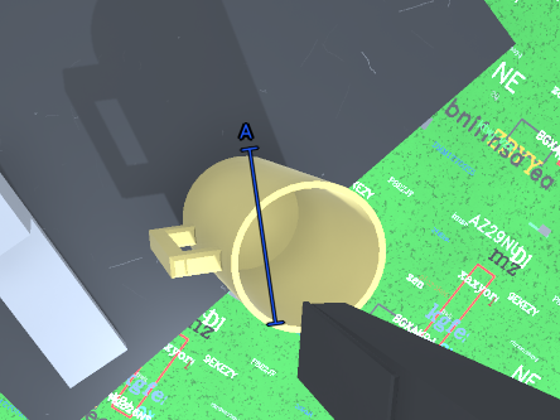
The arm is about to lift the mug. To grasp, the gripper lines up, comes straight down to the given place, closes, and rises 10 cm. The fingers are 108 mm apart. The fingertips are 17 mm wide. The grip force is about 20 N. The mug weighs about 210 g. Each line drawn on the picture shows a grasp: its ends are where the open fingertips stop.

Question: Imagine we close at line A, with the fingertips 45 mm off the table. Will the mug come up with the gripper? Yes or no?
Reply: Yes
